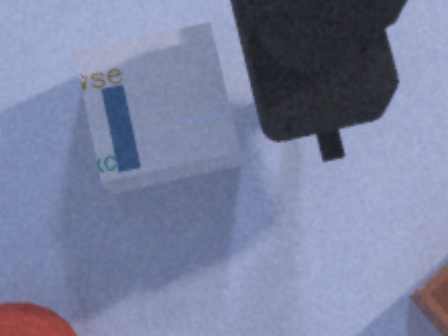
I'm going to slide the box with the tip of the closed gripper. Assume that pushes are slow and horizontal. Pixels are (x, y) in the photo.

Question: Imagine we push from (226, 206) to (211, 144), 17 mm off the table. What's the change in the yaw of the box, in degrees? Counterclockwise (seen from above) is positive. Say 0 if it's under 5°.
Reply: 13
